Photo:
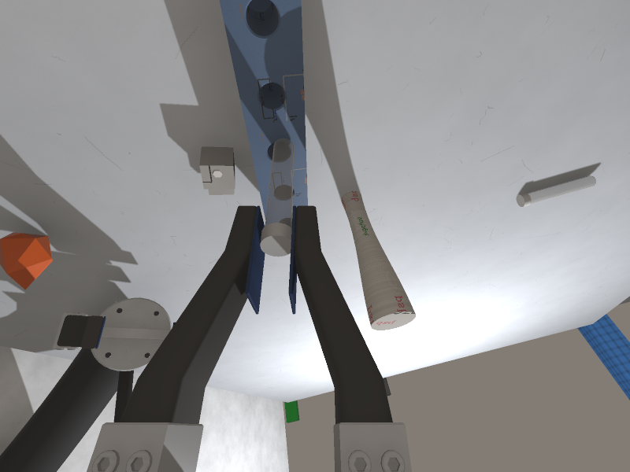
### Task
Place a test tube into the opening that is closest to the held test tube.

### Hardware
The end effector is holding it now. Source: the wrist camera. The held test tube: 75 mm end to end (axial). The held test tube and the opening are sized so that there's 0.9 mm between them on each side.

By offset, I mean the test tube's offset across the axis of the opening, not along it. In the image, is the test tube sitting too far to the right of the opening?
Yes
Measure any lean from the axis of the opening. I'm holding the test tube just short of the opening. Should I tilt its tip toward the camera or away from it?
Toward the camera.
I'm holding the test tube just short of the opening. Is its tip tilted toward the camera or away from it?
Away from the camera.
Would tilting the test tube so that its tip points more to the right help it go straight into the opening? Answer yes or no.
no
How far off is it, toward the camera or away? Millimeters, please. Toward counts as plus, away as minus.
+4.2 mm
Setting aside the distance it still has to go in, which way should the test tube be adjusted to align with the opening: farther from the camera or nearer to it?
Farther
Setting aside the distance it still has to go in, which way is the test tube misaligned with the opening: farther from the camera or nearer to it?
Nearer
